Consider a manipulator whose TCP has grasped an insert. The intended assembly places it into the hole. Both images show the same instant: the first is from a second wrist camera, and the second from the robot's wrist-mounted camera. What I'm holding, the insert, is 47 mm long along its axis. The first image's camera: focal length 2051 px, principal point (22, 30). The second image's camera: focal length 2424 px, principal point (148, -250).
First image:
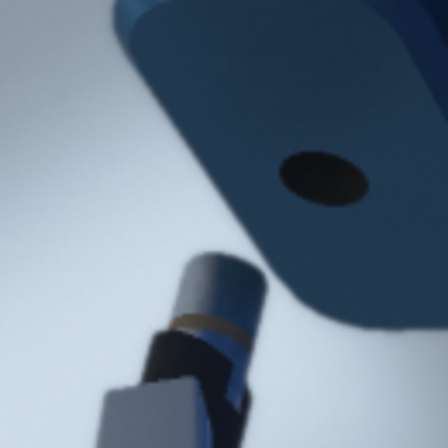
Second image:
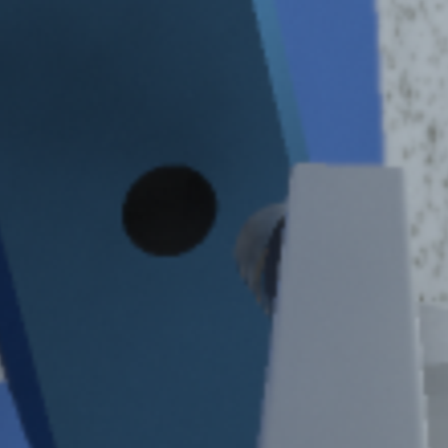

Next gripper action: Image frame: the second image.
Shift the insert 0.61 cm left. Then push it straight in.
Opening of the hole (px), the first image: (323, 179)
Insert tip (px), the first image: (227, 275)
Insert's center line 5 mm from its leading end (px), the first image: (213, 327)
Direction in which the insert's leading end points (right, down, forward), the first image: [0.27, -0.77, 0.58]
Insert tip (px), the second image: (281, 247)
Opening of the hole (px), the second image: (169, 210)
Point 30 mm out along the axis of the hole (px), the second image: (270, 381)
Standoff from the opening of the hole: 0.99 cm
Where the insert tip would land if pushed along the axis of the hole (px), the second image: (247, 198)
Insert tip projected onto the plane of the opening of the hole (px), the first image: (253, 177)
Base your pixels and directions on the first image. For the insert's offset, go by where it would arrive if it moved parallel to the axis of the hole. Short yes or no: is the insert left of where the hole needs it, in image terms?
Yes
